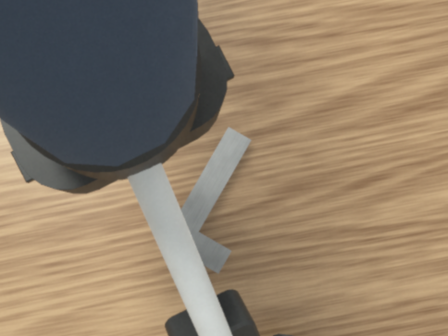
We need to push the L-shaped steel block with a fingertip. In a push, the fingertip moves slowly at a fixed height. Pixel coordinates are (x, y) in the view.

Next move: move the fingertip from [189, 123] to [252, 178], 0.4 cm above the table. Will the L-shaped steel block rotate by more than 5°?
Yes
